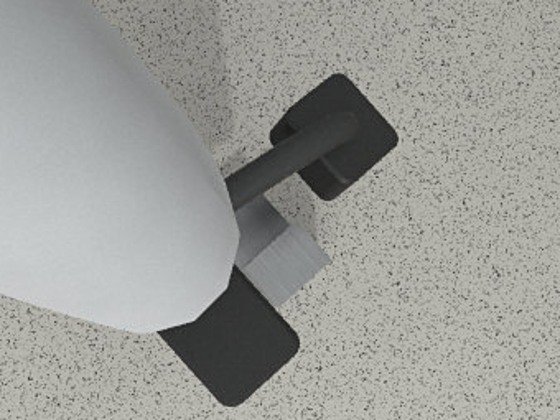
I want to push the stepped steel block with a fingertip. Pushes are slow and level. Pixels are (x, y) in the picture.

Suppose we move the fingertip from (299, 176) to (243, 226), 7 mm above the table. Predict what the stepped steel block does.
It slides, and turns counterclockwise by about 35° (seen from above).
